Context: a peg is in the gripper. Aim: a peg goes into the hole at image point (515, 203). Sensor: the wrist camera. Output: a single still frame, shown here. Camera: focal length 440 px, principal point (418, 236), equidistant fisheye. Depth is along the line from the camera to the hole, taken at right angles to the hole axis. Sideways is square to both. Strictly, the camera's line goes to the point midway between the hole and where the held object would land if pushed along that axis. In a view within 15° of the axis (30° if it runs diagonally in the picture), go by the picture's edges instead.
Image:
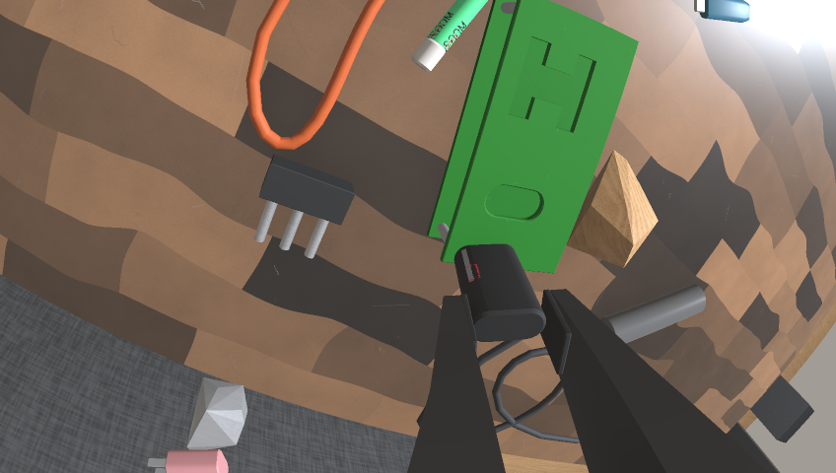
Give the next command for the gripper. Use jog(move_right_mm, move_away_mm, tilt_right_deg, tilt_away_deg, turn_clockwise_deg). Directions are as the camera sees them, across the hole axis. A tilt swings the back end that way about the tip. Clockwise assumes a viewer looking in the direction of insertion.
jog(24.4, -6.9, 7, 9, 16)
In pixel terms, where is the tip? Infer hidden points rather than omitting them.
(484, 256)
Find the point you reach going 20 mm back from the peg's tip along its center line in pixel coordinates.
(493, 281)
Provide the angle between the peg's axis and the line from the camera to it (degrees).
31
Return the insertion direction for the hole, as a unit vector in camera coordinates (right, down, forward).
[-0.22, -0.46, 0.86]
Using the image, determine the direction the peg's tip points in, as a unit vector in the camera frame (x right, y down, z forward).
[-0.03, -0.44, 0.90]
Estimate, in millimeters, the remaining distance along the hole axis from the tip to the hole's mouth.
6 mm
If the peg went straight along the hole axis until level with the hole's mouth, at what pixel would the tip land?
(480, 250)
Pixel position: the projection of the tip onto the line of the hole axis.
(520, 209)
